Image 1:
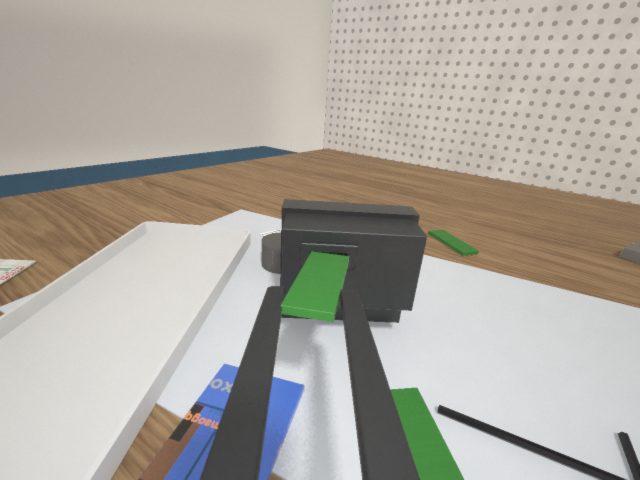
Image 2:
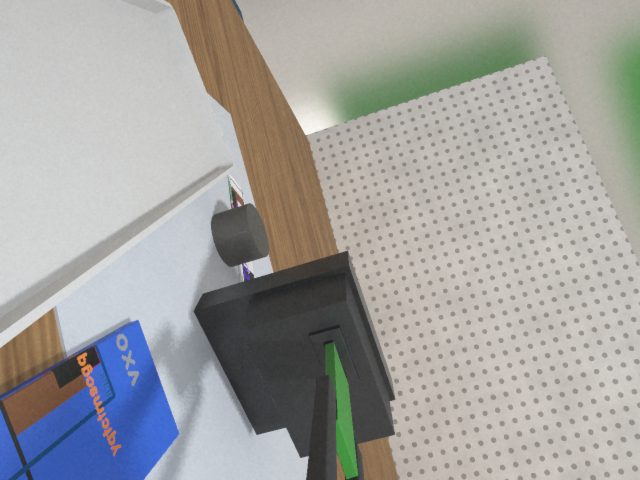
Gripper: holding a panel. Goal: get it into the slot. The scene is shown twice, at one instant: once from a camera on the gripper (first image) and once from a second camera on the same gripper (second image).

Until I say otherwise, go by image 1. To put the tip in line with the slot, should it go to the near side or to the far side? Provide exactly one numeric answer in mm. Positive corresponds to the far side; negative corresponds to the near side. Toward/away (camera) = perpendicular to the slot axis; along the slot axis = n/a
0.5
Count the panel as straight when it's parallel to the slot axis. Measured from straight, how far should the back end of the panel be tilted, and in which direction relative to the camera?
7°, away from the camera
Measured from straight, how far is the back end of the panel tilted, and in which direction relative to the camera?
7°, toward the camera
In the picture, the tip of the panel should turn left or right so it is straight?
left
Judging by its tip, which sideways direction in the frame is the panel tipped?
Right
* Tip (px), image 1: [330, 257]
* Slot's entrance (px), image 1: [328, 256]
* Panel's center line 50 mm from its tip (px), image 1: [311, 303]
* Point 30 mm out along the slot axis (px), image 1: [331, 286]
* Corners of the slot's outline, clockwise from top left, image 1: [310, 251], [348, 253], [347, 260], [309, 258]
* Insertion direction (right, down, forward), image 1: [-0.02, -0.40, 0.91]
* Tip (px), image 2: [336, 364]
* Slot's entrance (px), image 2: [335, 360]
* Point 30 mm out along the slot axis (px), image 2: [335, 411]
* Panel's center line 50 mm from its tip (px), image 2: [341, 434]
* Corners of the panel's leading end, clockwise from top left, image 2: [325, 344], [333, 341], [348, 383], [339, 386]
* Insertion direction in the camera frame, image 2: [0.00, -0.38, 0.92]
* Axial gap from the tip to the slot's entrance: 2.2 mm
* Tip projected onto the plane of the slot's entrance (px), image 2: [336, 361]
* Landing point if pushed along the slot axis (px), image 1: [329, 255]
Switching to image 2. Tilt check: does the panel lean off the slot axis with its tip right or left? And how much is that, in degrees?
Left, 1 degree
